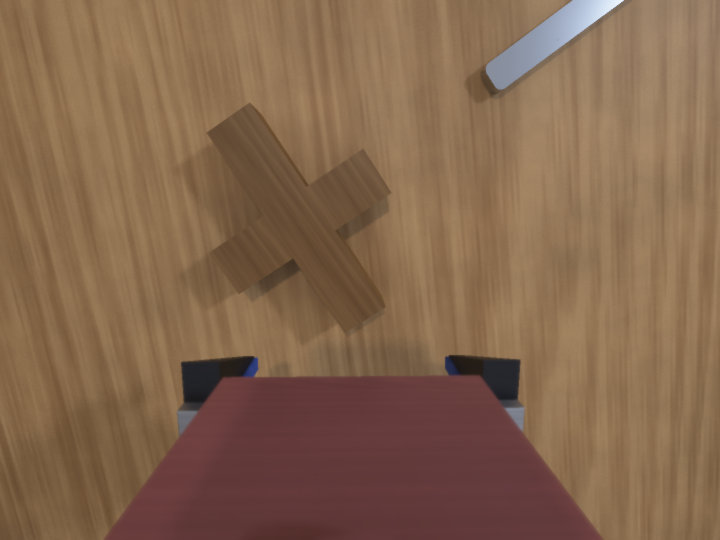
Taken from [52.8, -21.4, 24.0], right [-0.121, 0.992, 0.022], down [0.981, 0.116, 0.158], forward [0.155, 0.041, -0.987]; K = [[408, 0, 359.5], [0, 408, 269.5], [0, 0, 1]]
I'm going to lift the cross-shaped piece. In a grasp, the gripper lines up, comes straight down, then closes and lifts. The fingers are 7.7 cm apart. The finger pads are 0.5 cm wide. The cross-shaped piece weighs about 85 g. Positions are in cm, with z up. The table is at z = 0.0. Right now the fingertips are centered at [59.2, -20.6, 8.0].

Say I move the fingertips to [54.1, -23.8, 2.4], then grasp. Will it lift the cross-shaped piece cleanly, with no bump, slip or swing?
Yes.
